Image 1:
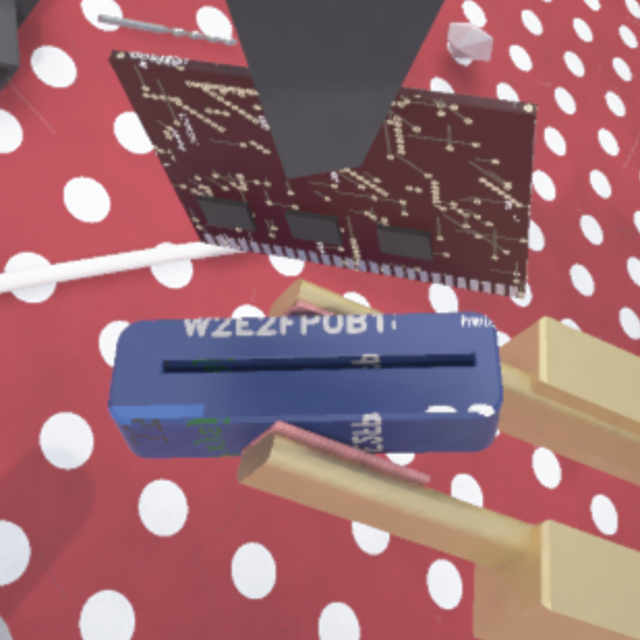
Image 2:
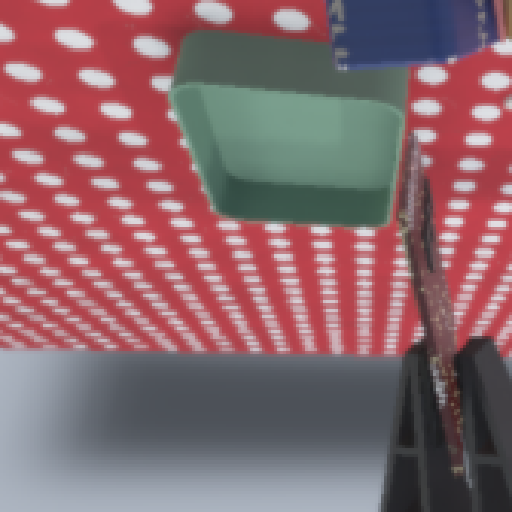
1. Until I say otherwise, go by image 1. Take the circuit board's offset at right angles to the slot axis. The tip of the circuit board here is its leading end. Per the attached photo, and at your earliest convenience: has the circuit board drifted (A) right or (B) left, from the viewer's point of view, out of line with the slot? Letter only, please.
A
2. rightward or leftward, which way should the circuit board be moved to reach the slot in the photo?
leftward
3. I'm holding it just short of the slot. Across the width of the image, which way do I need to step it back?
To the left.
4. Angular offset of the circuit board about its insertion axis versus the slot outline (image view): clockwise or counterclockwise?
clockwise
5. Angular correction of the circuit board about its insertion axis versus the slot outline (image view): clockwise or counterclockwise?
counterclockwise
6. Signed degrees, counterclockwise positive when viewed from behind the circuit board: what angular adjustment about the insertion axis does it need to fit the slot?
+15
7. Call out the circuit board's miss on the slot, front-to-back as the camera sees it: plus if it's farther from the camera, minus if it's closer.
+5.8 mm
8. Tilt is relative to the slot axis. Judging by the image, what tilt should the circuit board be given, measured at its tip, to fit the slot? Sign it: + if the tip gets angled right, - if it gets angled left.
-5°
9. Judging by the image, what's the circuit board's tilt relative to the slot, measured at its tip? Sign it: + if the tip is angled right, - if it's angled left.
5°
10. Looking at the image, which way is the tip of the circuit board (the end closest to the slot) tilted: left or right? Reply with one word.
right
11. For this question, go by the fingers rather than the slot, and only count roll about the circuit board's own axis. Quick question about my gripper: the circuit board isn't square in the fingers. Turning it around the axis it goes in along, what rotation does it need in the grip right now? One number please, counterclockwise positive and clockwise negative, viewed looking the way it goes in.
26°
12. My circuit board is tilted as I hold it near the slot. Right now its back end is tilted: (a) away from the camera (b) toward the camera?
b
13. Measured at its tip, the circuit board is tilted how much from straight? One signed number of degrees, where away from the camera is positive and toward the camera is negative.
+4°
